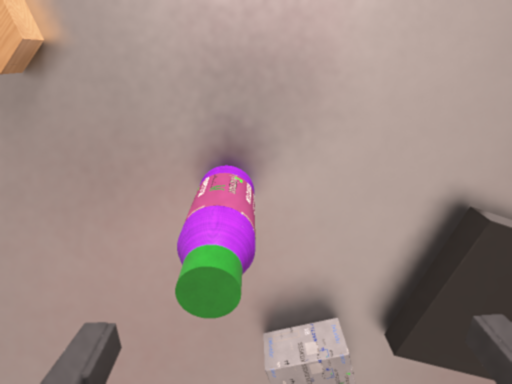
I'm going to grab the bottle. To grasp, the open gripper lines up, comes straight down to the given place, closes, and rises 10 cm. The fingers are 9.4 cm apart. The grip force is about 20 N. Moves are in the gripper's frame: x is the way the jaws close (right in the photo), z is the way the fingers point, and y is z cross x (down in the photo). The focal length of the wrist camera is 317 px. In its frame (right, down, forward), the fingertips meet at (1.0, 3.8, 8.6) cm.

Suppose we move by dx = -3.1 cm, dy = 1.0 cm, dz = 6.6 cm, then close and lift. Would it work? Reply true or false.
false

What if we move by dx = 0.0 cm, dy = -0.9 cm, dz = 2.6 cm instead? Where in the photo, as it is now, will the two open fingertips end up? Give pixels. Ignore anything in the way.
(144, 251) and (425, 246)
